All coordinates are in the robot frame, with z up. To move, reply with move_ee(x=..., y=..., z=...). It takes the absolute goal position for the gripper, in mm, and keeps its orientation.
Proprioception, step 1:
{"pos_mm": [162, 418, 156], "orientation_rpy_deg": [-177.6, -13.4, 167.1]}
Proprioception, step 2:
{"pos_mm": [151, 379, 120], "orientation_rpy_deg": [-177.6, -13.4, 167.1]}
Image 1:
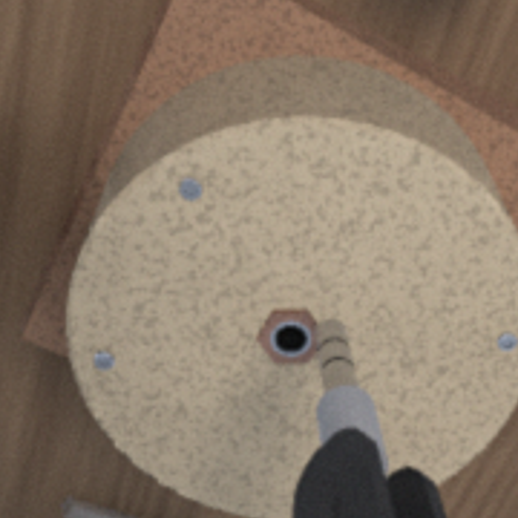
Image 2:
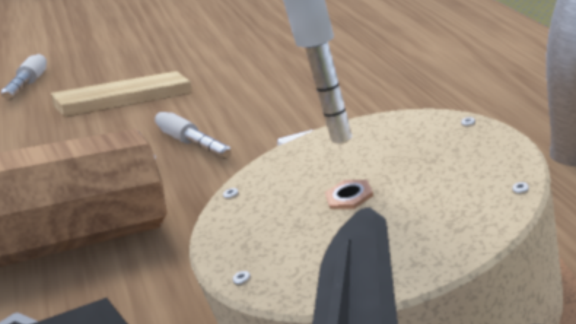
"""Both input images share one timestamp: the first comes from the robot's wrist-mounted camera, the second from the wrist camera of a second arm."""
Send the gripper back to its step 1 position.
move_ee(x=162, y=418, z=156)

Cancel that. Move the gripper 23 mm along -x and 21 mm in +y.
move_ee(x=128, y=400, z=120)
